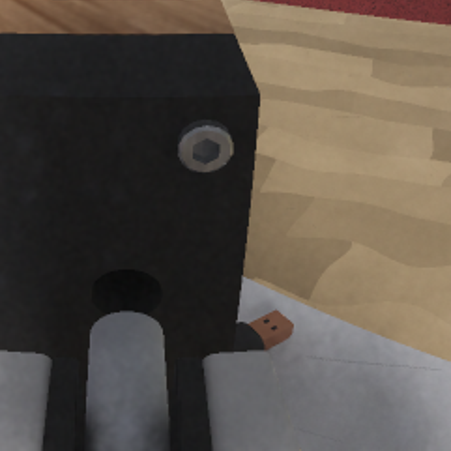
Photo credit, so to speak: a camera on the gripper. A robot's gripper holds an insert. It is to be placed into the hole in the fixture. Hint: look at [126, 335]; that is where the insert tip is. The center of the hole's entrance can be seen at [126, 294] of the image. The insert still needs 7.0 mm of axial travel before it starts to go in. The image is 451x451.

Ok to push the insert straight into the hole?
Yes. It's lined up and straight, so push it straight in.
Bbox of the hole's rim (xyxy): [90, 269, 162, 318]
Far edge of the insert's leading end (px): [126, 357]
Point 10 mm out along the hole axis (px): [126, 354]
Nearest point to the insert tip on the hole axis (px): [126, 336]
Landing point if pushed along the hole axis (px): [126, 294]
